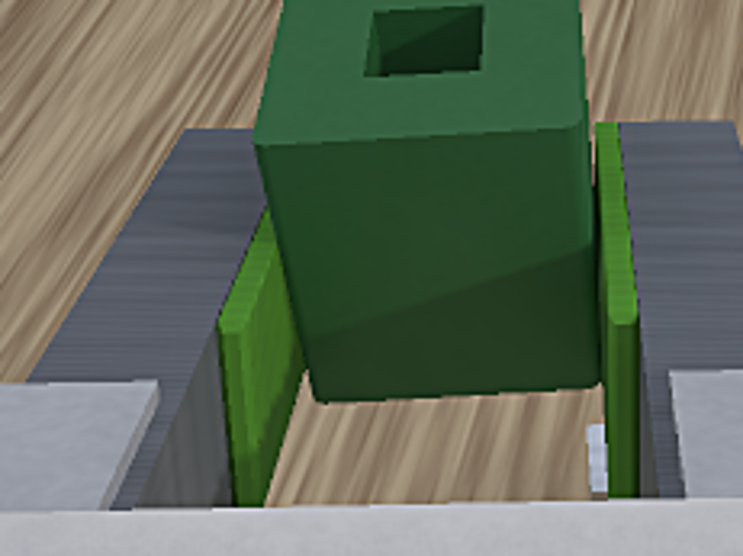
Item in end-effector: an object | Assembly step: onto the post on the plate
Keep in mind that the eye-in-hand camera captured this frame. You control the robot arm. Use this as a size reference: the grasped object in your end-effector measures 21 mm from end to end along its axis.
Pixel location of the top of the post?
(630, 455)

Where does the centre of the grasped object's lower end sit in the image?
(463, 297)

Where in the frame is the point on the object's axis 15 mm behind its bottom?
(436, 118)

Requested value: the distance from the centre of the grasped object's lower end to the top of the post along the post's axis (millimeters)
17.4

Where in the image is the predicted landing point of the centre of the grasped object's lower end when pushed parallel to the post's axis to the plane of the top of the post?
(475, 465)

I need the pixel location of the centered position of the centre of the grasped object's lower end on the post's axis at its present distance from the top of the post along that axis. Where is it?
(633, 287)

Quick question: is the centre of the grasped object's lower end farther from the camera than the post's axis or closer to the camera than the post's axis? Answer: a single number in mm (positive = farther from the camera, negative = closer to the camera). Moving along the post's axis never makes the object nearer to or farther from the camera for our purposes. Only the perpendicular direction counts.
-0.4

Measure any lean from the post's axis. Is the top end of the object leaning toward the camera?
No

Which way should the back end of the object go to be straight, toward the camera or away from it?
Toward the camera, by 2°.

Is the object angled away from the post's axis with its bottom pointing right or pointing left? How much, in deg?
3 deg right

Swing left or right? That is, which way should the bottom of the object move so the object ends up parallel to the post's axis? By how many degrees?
3 deg left

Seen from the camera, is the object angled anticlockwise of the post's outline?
No

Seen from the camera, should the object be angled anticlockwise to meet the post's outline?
Yes
